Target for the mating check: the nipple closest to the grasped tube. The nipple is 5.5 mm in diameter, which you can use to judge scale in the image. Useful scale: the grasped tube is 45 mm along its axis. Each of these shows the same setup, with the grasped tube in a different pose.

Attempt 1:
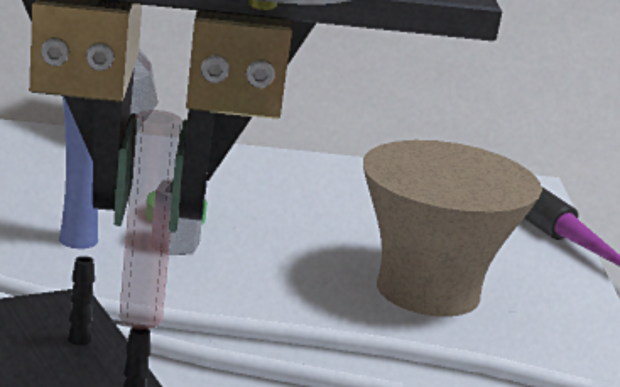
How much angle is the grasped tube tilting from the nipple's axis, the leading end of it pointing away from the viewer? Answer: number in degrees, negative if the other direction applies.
0
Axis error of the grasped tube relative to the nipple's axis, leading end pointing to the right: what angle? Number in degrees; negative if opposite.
0
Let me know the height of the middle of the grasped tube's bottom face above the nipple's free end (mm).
2.9 mm

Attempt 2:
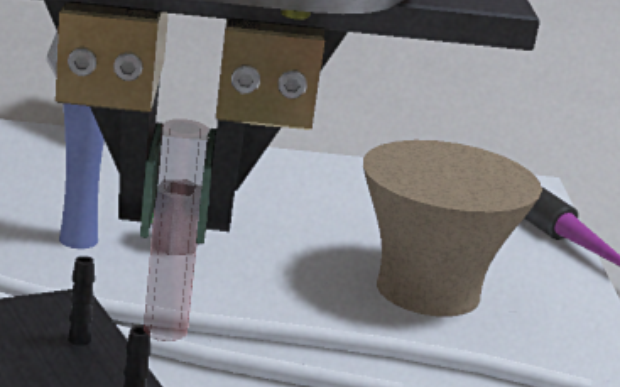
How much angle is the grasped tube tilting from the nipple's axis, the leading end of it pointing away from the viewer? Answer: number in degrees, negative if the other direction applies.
0
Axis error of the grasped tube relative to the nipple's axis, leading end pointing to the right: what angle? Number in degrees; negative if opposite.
0
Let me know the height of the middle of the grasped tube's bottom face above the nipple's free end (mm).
3.4 mm

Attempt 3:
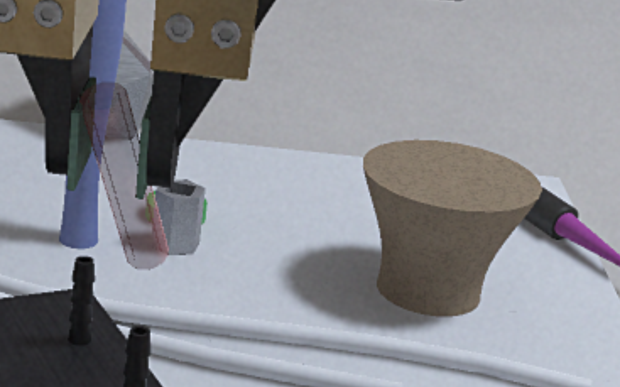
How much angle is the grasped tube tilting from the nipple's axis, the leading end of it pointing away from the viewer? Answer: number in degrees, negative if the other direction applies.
23
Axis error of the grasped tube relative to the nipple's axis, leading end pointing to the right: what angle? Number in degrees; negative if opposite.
14
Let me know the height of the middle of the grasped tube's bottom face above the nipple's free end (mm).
14.7 mm

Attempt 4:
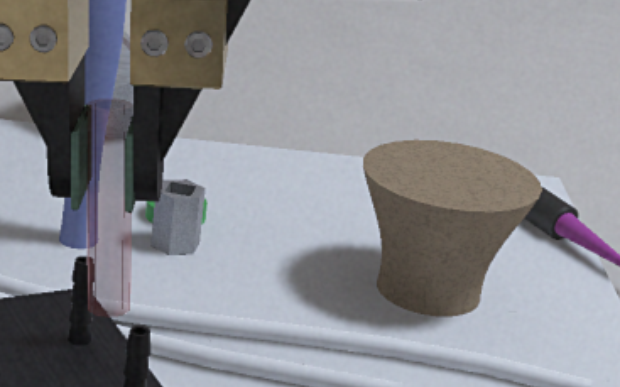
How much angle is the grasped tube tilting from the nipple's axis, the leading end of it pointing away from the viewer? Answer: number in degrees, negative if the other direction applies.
-4
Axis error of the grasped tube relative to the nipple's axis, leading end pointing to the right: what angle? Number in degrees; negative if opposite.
4
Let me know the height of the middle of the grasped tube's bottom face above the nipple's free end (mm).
2.3 mm

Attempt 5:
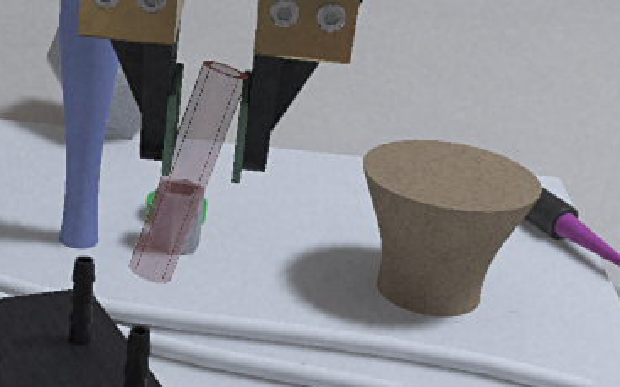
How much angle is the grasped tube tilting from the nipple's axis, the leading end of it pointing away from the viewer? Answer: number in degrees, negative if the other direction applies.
-5
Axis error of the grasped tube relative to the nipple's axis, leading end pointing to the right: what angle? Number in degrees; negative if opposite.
-14
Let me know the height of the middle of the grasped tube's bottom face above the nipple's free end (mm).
14.6 mm

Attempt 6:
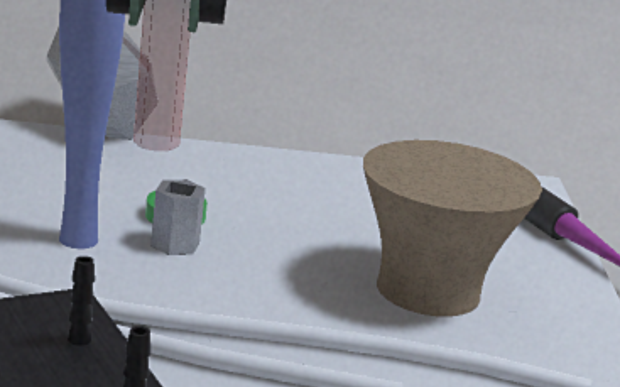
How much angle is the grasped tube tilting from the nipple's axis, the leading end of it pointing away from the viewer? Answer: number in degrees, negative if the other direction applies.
0
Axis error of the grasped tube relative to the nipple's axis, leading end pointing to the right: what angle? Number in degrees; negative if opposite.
0
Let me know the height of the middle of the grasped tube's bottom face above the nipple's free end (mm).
42.5 mm

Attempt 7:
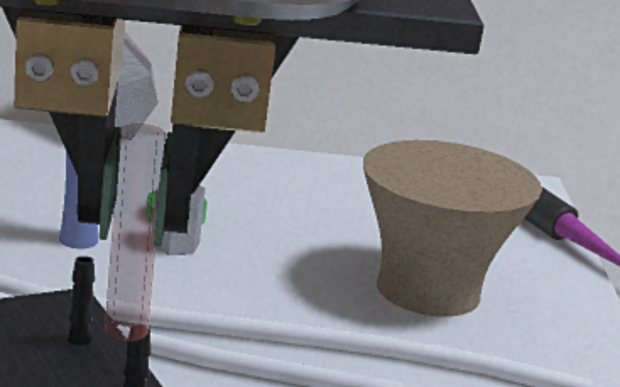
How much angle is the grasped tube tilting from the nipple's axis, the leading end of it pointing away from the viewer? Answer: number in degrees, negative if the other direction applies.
0
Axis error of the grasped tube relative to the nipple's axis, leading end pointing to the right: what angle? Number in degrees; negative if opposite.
0
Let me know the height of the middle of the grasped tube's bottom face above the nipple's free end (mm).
0.2 mm

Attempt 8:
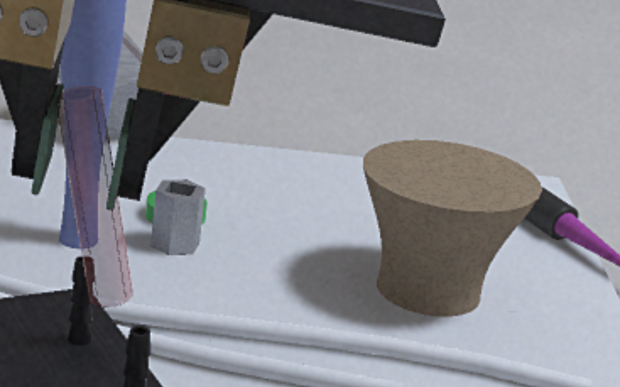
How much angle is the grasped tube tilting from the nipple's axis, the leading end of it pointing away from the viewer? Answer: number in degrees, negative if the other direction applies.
-1
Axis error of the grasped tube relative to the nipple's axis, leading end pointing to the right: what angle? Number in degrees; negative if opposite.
12
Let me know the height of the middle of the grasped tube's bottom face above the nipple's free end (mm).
7.4 mm
